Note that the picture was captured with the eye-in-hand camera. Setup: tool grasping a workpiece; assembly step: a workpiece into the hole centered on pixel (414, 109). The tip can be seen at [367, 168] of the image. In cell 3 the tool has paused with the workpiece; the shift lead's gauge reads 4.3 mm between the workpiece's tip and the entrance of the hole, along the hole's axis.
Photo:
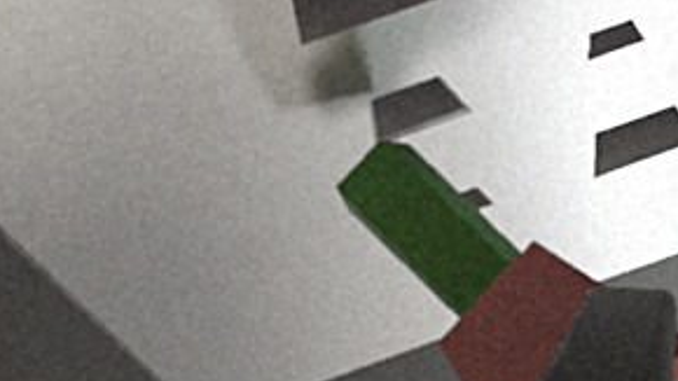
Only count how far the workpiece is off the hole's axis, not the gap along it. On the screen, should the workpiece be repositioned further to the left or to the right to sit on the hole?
It should be repositioned further to the right.

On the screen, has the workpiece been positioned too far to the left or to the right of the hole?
It has been positioned too far to the left.

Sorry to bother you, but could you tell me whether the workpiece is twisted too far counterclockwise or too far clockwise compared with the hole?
Counterclockwise

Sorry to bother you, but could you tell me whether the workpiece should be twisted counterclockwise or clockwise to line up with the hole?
Clockwise

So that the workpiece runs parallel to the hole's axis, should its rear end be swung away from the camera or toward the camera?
Toward

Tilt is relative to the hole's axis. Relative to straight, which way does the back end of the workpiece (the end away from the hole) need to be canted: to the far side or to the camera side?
Camera side

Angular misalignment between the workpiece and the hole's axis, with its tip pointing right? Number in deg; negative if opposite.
-27

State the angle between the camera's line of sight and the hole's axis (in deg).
44°

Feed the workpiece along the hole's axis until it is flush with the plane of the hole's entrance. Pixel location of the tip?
[354, 127]
